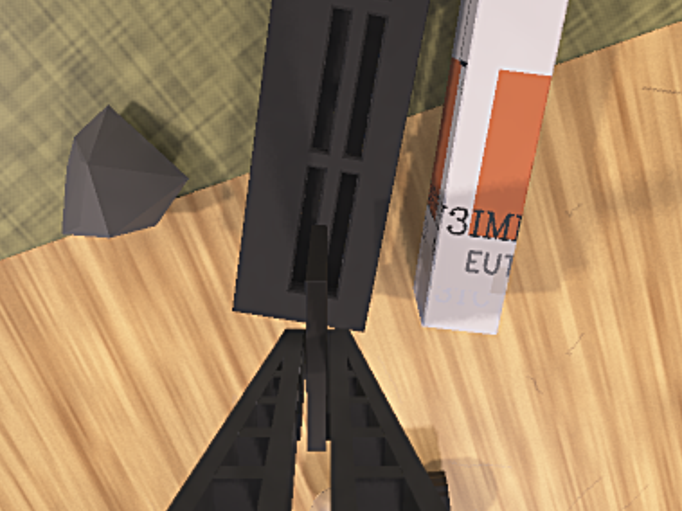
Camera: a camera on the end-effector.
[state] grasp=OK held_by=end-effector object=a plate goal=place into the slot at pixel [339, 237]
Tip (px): [319, 292]
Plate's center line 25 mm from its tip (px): [318, 320]
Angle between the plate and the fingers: 0.0°
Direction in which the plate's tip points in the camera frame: [-0.01, -0.33, 0.95]
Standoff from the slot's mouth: 23.8 mm
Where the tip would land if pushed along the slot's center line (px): [322, 266]
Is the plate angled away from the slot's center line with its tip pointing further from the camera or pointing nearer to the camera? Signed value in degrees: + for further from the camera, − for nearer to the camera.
3.9
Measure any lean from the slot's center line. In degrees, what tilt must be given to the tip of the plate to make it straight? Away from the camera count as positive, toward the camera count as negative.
-3.9°
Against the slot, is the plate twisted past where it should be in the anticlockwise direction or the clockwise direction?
anticlockwise
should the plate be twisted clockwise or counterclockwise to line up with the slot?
clockwise
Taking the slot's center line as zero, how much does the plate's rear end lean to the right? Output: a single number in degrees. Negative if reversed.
0.9
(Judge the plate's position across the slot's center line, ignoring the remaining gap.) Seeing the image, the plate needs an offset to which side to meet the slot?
The right
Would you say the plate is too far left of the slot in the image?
Yes
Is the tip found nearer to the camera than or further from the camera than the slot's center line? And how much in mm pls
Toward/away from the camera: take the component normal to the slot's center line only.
9.4 mm further
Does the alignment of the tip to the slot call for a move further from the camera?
No
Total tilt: 4.0°
